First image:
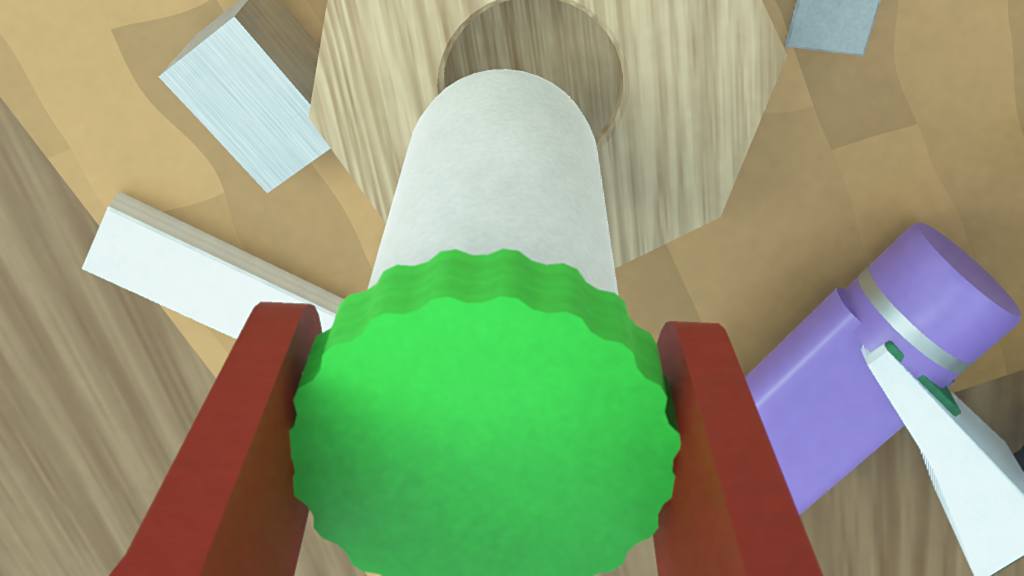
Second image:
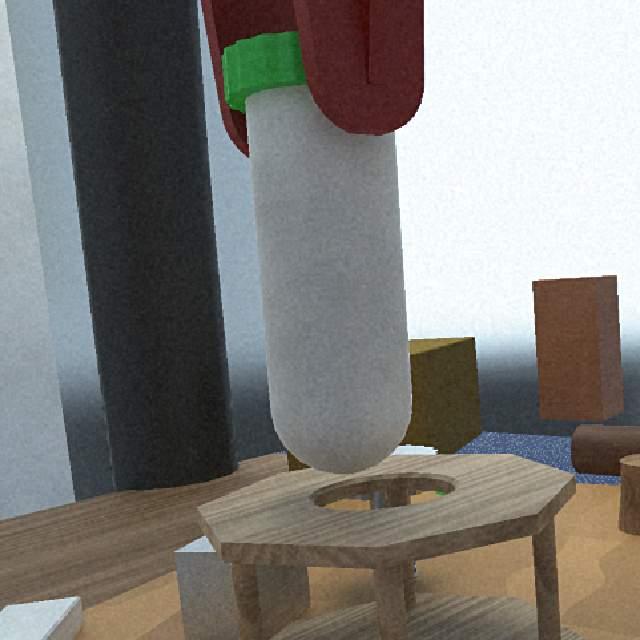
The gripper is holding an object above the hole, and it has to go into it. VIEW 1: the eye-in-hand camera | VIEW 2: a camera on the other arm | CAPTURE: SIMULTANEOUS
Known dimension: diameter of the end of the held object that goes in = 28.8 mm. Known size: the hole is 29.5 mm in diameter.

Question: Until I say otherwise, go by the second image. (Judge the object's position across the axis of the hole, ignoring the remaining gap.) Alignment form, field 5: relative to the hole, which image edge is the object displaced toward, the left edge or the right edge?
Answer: Left edge
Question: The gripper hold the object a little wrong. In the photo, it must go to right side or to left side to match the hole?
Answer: Right side
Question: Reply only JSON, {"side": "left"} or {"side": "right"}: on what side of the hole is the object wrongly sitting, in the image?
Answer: {"side": "left"}
